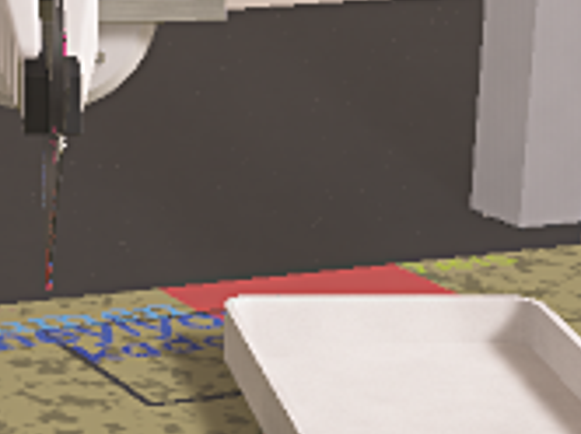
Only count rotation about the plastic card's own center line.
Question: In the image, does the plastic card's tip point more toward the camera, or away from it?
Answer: Toward
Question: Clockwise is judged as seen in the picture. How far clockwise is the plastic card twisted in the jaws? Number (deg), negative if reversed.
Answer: +5
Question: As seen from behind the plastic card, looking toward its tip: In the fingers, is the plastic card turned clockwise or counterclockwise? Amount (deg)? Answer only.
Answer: Counterclockwise, 5 deg
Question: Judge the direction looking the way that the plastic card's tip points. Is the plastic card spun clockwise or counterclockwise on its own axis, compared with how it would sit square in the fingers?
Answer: Counterclockwise
